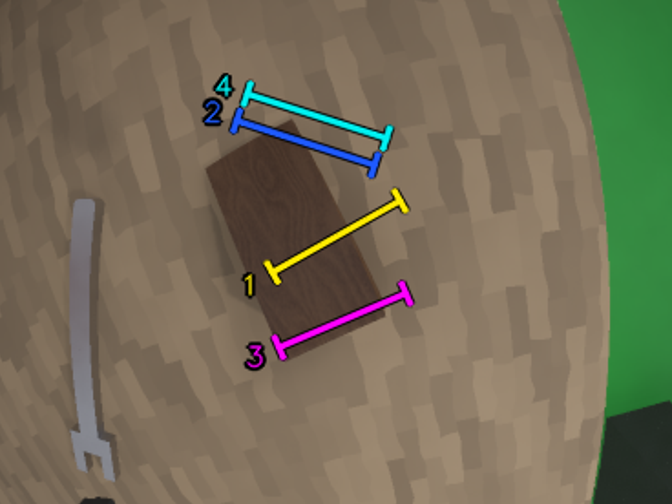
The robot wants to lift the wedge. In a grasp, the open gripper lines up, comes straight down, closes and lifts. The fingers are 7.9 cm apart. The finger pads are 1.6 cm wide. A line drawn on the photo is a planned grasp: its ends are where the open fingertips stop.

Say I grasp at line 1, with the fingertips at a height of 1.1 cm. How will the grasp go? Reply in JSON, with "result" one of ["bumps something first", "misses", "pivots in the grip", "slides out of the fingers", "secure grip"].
{"result": "bumps something first"}
